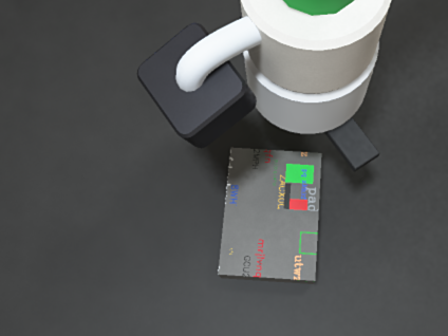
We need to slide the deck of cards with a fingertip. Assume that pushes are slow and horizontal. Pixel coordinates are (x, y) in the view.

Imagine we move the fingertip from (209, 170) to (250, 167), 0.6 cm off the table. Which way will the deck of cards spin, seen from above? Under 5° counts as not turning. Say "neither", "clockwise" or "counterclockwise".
clockwise
